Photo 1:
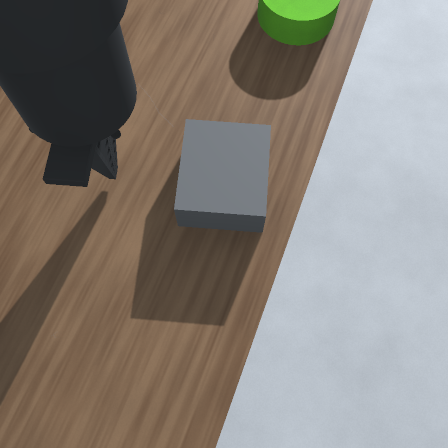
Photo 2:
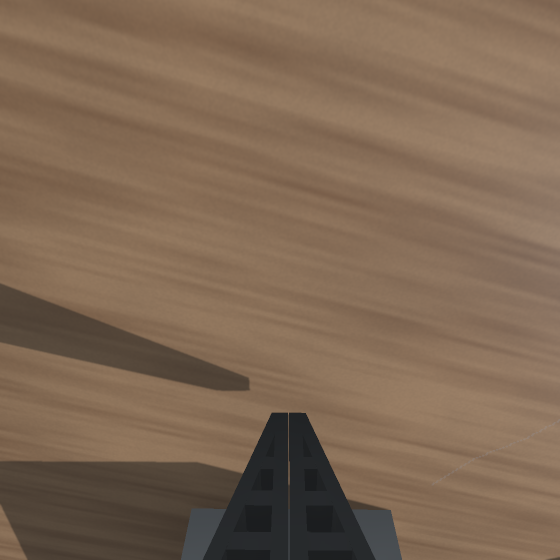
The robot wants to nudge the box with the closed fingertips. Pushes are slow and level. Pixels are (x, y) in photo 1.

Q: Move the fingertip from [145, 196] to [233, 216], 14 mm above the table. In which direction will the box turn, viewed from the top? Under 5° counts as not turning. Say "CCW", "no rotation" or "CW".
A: CCW
